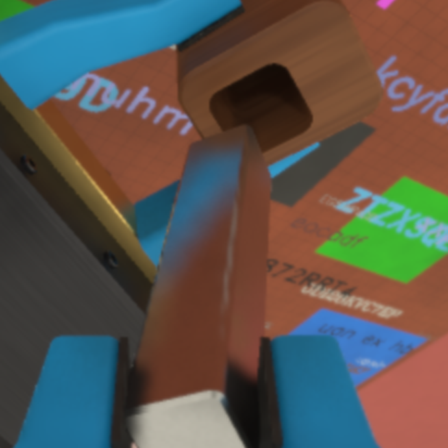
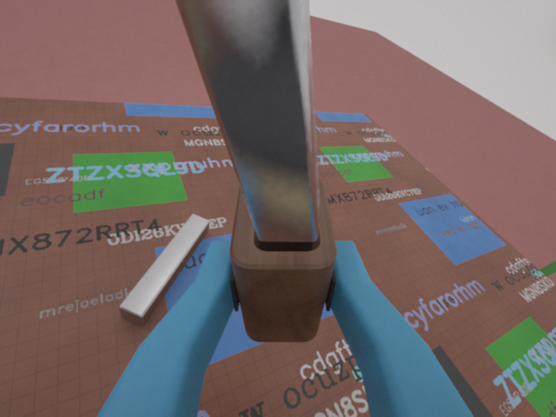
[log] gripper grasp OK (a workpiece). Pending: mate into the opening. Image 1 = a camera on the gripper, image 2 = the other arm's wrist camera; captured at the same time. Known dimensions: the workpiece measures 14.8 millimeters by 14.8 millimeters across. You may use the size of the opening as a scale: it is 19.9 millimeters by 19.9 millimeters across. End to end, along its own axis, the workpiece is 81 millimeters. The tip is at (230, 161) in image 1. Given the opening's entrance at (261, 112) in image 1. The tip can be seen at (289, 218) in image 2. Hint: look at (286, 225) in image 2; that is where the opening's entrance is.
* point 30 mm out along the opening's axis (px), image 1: (276, 185)
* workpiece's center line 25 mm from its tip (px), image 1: (221, 220)
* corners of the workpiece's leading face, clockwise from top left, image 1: (190, 145), (248, 125), (269, 177), (213, 195)
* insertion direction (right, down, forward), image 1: [-0.02, -0.62, 0.78]
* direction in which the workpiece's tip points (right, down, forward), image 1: [0.12, -0.55, 0.83]
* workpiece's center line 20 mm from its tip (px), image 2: (278, 157)
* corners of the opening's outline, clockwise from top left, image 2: (256, 203), (315, 203), (322, 251), (252, 251)
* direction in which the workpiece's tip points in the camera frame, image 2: [0.15, 0.65, 0.75]
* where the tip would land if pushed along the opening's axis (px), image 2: (288, 249)
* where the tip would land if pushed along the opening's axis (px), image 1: (226, 132)
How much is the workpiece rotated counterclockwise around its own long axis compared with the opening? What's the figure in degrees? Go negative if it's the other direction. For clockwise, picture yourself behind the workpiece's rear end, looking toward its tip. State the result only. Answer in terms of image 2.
-7
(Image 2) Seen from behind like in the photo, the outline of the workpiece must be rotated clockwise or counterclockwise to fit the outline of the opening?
counterclockwise
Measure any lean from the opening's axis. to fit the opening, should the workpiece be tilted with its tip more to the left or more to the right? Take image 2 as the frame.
left
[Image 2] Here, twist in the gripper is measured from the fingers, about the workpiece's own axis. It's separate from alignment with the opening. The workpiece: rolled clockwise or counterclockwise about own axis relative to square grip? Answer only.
counterclockwise
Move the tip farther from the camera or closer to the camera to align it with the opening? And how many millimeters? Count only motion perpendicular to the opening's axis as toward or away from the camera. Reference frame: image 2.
9.3 mm farther
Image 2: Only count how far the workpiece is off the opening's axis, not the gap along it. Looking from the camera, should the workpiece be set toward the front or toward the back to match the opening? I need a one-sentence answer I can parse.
It should be set toward the back.
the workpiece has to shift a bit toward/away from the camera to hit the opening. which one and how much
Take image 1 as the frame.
toward, 3.4 mm
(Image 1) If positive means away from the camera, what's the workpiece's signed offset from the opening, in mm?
+3.4 mm
